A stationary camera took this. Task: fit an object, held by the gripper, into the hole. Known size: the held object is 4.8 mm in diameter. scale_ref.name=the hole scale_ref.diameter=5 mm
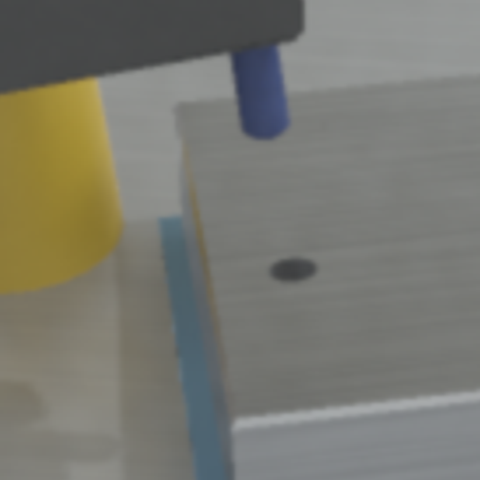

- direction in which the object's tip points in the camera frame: [0.09, 0.91, 0.40]
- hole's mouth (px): (292, 269)
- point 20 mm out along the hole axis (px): (282, 91)
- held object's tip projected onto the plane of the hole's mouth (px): (276, 285)

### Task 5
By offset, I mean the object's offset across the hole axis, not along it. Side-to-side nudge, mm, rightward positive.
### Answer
2 mm

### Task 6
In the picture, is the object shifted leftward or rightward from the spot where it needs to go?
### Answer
It's shifted leftward.
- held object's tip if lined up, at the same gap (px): (284, 119)

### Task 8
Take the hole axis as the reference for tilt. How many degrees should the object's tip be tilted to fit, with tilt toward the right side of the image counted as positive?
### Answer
-5°
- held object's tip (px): (266, 133)
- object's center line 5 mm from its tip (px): (259, 86)

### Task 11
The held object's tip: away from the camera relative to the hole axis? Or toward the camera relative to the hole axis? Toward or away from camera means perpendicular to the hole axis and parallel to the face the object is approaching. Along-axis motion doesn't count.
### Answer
toward

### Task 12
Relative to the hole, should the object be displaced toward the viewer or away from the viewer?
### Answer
Away from the viewer
